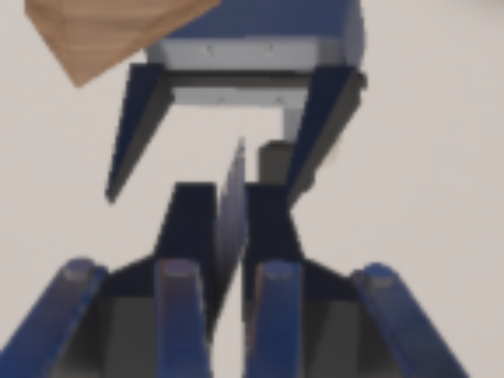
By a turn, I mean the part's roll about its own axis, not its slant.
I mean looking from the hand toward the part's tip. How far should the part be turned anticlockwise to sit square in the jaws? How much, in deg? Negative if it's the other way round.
18
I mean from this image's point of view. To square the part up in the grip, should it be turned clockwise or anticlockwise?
anticlockwise
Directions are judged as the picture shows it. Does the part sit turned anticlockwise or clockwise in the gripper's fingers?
clockwise
